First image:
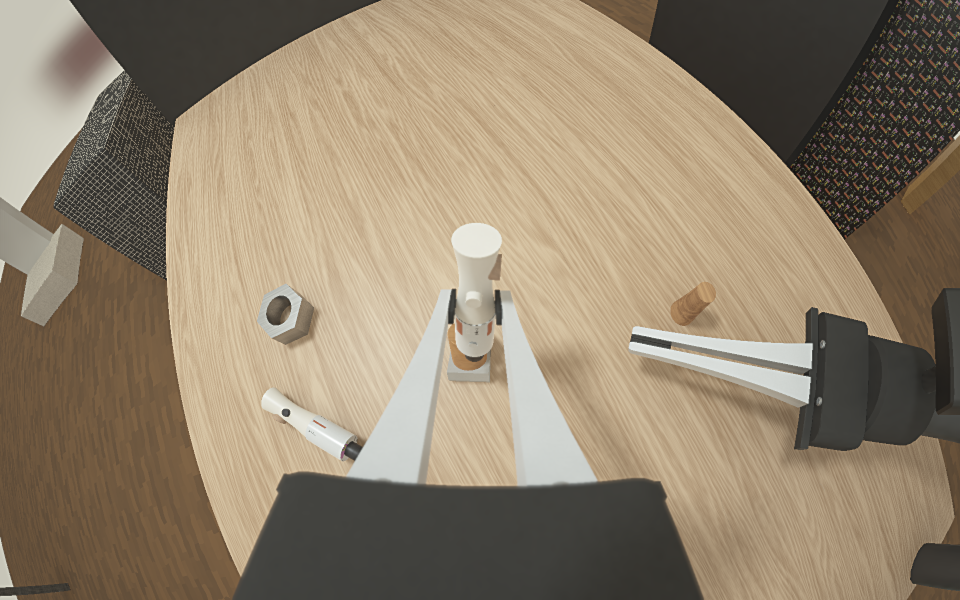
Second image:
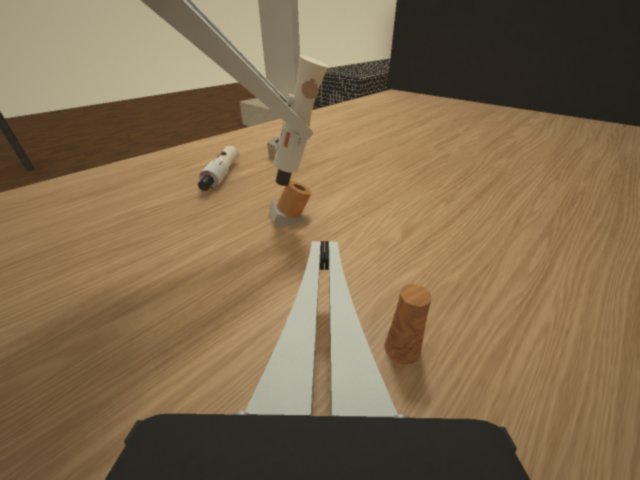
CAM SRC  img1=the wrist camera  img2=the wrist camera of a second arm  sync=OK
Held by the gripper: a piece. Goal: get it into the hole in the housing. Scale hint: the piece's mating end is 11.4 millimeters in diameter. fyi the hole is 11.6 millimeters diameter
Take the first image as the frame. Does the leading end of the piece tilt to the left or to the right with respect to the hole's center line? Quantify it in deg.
left, 4°

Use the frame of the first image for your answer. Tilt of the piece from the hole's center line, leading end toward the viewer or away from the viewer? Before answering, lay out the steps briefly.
If it were straight, the piece would be seen about 40° from end-on
It's seen about 29° from end-on
Its back end leans 40 - 29 = 11° toward the viewer, so its leading end points away from the viewer
=> away

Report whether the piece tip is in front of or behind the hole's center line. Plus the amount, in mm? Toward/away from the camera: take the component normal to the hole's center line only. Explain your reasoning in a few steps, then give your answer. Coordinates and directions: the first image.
The first image: leading end at (474, 353), hole at (466, 331)
The second image: leading end at (282, 182), hole at (299, 187)
Let g be the gap along the axis, d the offset away from the first image's camera, and s the offset to the right in the first image
s ≈ 3.1 mm
In the first image it looks -13.2 mm out along the axis: 0.69 g + 0.73 d - 0.01 s = -13.2
In the second image it looks -2.9 mm out along the axis: 0.95 g + 0.17 d - 0.26 s = -2.9
Solving: g = 1.2 mm, d = -19.2 mm
=> in front, 19.2 mm
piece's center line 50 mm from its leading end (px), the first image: (475, 301)
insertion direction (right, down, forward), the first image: [0.07, 0.75, 0.66]
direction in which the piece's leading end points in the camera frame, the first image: [-0.01, 0.61, 0.79]
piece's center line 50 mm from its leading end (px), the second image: (297, 122)
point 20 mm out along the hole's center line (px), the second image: (309, 166)
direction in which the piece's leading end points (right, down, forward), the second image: [-0.31, 0.75, 0.58]
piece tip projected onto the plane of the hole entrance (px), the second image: (281, 184)
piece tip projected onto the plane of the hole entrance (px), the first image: (474, 355)

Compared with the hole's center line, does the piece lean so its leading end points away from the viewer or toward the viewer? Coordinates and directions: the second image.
away

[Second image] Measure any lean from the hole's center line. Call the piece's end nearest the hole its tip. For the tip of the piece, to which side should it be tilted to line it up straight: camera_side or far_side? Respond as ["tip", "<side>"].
["tip", "camera_side"]

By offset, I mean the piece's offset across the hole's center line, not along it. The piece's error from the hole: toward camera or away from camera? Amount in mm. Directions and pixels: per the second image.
Toward camera, 12.8 mm.

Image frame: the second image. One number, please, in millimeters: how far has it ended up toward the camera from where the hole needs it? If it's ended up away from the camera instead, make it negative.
+12.8 mm
